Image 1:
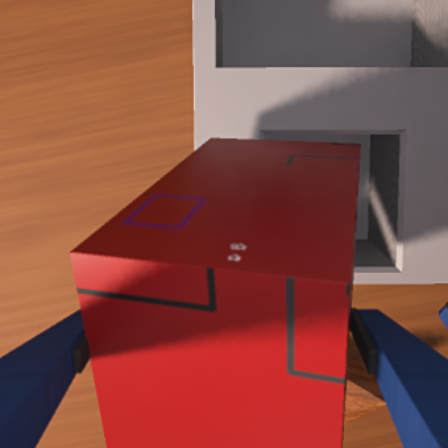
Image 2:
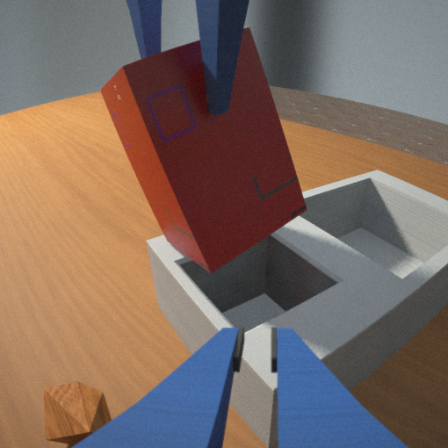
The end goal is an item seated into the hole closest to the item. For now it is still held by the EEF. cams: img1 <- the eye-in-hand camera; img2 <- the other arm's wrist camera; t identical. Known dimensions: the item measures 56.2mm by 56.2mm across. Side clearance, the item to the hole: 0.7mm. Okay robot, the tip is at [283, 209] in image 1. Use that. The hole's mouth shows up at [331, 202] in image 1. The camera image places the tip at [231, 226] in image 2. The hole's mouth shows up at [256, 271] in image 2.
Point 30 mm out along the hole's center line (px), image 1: [347, 216]
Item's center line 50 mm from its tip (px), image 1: [252, 280]
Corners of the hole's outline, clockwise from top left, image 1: [264, 134], [401, 134], [397, 268], [264, 268]
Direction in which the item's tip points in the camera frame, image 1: [0.25, -0.33, 0.91]
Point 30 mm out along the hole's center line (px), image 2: [258, 218]
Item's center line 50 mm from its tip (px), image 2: [195, 135]
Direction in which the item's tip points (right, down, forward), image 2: [0.30, 0.85, 0.43]
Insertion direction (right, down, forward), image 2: [-0.05, 0.87, 0.49]
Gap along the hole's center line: 15 mm
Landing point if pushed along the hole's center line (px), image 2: [232, 251]
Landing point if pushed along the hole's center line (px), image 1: [280, 203]
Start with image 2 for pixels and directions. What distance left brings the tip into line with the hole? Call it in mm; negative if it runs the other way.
-13
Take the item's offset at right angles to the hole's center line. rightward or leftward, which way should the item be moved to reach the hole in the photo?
rightward
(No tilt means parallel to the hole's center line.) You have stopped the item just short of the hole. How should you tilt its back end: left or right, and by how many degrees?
Right, 20°
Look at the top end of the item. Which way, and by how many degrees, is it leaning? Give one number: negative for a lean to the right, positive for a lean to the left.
+20°
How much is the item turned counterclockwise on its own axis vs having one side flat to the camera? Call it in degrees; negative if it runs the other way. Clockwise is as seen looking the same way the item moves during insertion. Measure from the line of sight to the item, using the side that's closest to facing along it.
+22
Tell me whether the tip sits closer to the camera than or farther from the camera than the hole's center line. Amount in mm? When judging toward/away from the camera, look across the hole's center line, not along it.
Farther, 18 mm
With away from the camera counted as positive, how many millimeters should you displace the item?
-18 mm
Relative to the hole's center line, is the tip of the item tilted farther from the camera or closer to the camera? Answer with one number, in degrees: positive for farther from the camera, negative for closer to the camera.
-4
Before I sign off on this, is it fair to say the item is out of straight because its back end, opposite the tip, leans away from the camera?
Yes
